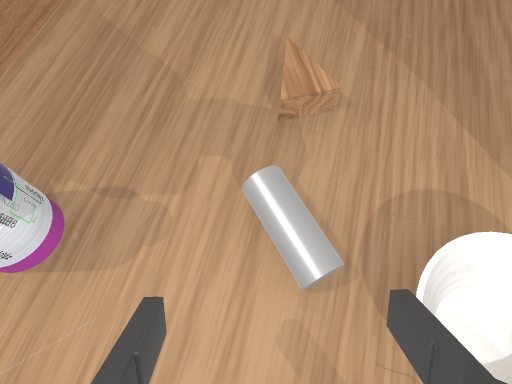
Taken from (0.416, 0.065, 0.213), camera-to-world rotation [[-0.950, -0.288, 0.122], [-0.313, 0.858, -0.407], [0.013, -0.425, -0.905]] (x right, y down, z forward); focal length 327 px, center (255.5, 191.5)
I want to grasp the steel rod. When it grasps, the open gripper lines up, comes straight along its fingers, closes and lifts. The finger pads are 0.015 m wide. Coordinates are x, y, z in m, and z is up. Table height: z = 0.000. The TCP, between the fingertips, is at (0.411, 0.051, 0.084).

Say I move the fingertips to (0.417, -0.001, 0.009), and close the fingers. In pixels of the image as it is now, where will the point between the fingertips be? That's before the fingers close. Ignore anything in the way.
(282, 237)

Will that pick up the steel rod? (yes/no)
yes

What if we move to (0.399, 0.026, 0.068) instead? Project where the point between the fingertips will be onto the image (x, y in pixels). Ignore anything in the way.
(316, 265)

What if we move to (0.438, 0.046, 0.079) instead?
(214, 276)

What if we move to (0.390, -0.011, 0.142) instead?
(426, 95)
